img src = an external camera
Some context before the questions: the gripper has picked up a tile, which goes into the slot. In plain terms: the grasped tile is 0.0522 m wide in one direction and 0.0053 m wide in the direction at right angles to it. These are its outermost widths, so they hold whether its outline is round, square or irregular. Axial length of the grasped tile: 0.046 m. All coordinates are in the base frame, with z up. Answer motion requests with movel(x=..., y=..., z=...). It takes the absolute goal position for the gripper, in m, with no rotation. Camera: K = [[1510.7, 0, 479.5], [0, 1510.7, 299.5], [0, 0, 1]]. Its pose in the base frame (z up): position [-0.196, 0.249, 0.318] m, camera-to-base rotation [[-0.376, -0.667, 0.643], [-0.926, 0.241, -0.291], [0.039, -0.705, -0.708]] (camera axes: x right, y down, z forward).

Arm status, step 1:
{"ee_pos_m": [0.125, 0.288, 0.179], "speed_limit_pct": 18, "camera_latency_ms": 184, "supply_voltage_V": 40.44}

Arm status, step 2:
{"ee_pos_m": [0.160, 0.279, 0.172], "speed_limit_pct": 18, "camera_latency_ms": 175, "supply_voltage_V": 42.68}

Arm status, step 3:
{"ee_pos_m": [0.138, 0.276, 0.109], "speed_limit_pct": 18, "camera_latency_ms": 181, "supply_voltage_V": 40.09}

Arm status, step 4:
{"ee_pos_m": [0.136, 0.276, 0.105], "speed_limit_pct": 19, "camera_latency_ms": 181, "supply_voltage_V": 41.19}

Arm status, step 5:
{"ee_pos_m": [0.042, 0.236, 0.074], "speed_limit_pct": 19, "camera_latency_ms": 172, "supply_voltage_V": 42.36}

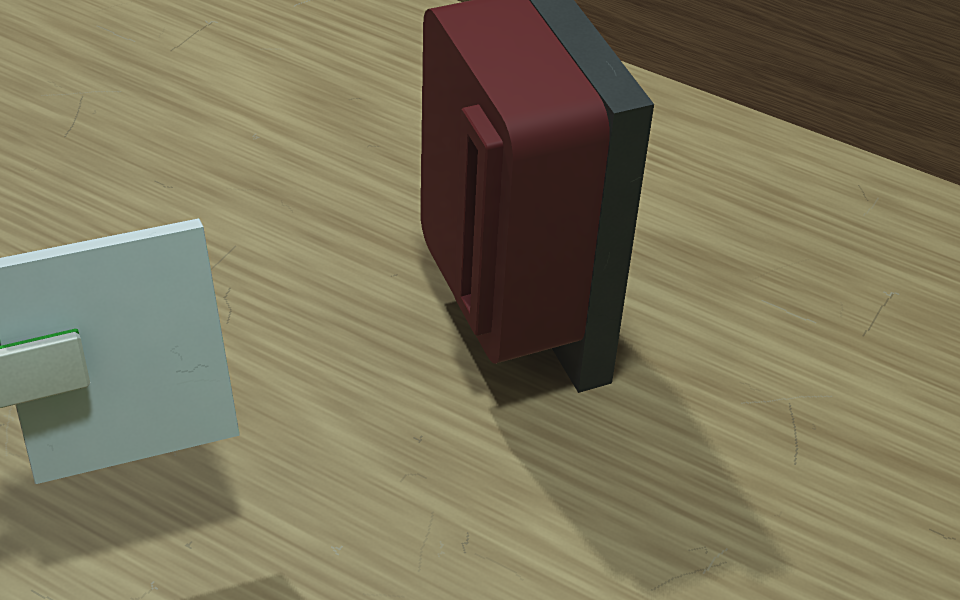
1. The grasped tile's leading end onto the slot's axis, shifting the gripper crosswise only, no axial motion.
movel(x=0.055, y=0.236, z=0.074)

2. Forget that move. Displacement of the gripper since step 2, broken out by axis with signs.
[-0.118, -0.043, -0.098]
